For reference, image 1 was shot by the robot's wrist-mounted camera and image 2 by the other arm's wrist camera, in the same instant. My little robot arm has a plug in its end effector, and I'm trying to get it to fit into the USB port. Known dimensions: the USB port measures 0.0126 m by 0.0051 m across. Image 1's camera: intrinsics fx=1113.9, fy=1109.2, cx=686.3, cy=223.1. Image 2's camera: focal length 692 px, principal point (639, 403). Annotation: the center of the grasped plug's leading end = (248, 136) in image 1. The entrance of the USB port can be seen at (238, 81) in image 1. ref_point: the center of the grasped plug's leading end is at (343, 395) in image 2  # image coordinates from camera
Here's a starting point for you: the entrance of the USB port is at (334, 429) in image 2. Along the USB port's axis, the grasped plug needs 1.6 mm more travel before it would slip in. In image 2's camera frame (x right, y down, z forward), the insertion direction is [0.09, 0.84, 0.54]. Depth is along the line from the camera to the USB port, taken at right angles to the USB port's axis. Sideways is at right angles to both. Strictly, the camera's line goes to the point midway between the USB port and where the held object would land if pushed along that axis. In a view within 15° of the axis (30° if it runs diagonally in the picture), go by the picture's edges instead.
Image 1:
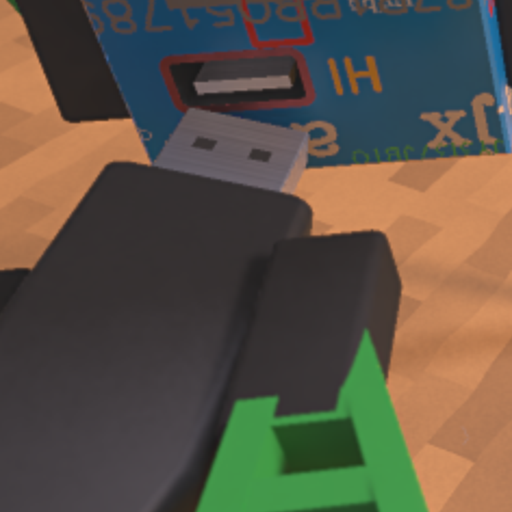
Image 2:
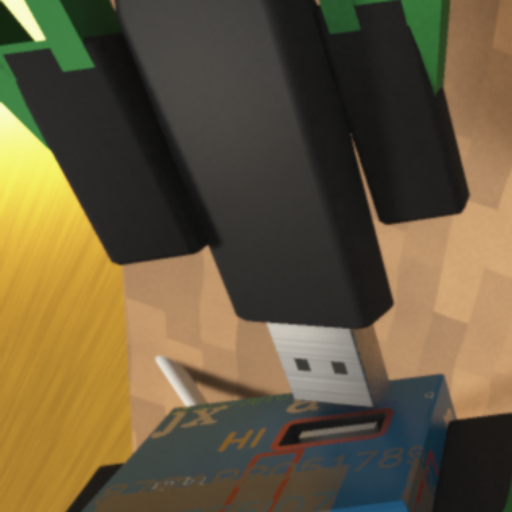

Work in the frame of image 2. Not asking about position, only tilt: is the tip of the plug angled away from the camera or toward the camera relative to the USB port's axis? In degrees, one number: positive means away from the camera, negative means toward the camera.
2
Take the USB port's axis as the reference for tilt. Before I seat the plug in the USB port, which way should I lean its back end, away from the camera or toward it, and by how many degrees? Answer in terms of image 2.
Away from the camera, by 2 degrees.
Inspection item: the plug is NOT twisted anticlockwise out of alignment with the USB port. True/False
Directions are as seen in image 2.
True
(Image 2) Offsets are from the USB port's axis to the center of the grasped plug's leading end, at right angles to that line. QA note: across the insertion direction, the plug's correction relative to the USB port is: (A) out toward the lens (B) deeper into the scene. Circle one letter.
A
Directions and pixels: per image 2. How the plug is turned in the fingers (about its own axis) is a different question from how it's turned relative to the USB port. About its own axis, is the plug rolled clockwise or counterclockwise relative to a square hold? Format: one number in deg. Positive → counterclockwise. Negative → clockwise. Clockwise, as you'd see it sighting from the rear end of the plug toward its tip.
-20
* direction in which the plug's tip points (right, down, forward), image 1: [-0.02, -0.61, 0.79]
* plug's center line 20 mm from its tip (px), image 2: (296, 251)
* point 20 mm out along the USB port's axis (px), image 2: (275, 282)
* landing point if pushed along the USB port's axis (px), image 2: (347, 405)
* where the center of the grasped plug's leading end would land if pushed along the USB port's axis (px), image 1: (252, 128)
